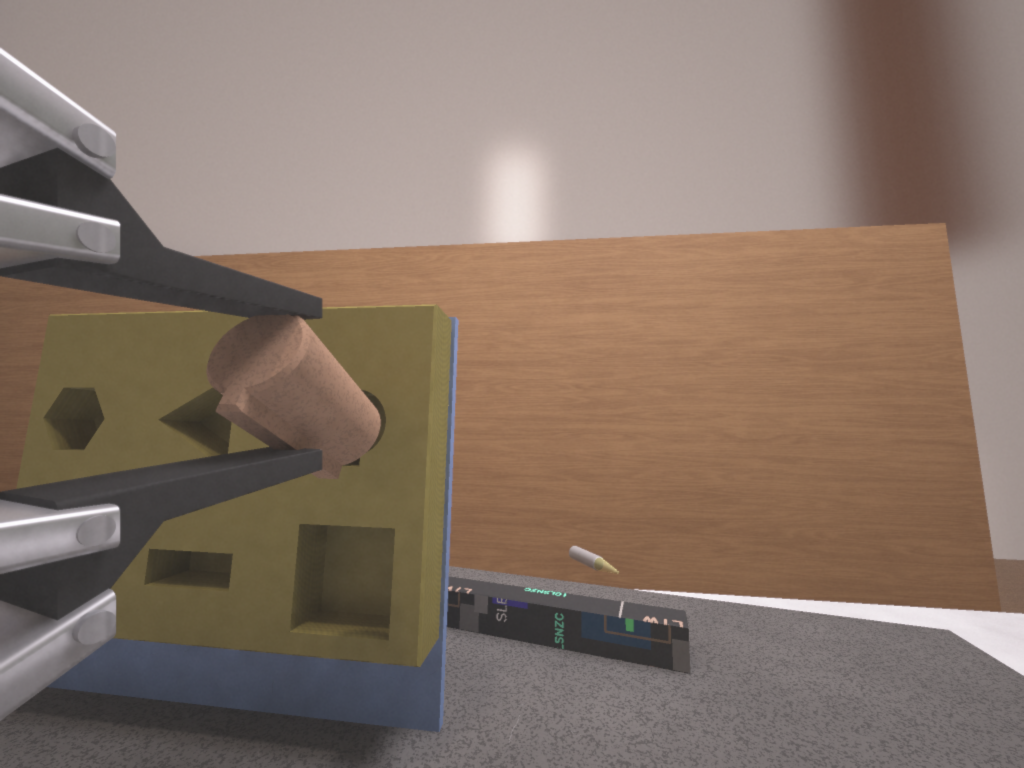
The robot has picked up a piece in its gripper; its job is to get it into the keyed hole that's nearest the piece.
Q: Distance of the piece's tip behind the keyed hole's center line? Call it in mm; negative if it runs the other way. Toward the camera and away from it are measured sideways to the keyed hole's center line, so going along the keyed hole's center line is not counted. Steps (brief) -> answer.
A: Leading end at (345, 432), keyed hole at (354, 422)
Gap along the axis ≈ 16.1 mm
Pushed straight in, it lands at (368, 433)
Its miss has a component of 15.1 px toward the viewer
Scale that way ≈ 2.45 px/mm
Offset = 15.1 / 2.45 = 6.2 mm
Answer: -6.2

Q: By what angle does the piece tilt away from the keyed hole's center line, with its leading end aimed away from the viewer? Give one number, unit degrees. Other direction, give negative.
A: -1

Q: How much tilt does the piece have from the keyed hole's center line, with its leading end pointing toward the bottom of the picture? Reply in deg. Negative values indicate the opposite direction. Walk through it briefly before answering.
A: Leading end at (345, 432)
30 mm back along its center line: (296, 385)
If it were straight, that would be at (285, 429)
The difference has a component of 44.6 px toward the top of the picture
At about 3.67 px/mm, that's 44.6 / 3.67 = 12.2 mm
Its rear end leans asin(12.2 / 30) = 24° that way, so its leading end points toward the bottom of the picture
Answer: 24
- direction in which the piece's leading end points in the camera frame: [0.11, 0.53, 0.84]
